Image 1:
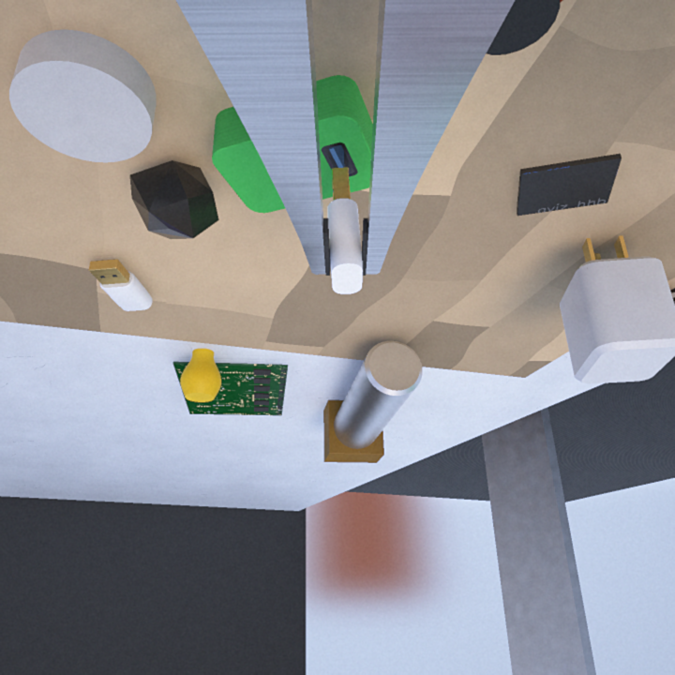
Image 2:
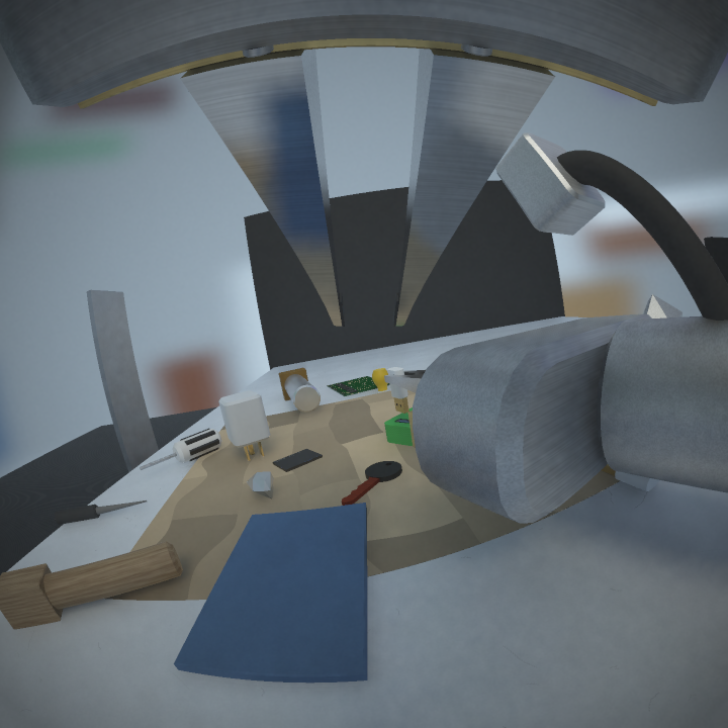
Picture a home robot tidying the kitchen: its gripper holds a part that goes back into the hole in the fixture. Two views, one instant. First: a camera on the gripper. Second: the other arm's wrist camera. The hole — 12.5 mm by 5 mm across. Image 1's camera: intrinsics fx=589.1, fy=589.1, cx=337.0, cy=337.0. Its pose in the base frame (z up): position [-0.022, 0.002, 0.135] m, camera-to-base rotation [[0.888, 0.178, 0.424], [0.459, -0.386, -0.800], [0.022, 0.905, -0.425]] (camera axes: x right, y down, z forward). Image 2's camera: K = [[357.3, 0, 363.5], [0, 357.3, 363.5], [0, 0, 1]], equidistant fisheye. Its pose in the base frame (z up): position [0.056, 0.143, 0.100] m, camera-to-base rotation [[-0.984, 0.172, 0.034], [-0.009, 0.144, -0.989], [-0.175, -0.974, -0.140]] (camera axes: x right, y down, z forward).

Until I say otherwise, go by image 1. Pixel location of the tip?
(340, 182)
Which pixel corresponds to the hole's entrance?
(340, 161)
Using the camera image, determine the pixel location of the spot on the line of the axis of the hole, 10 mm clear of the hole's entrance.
(340, 188)
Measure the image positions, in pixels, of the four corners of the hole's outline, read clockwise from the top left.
(324, 149), (341, 144), (354, 172), (339, 176)
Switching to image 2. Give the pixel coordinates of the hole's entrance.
(403, 420)
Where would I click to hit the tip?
(402, 411)
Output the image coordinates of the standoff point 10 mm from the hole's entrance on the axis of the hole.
(401, 408)
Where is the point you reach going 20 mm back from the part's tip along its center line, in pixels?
(398, 386)
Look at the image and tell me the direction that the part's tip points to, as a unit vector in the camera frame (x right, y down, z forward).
[0.19, 0.96, 0.19]
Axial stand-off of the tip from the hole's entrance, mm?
7.7 mm
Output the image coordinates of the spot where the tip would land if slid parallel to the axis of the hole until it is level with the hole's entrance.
(404, 420)
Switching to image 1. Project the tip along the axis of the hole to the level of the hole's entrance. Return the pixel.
(339, 161)
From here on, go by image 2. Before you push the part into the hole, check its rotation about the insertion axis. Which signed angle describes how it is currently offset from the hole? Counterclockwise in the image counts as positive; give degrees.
-19°
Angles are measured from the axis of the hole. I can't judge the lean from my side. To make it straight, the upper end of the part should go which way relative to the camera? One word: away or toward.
away
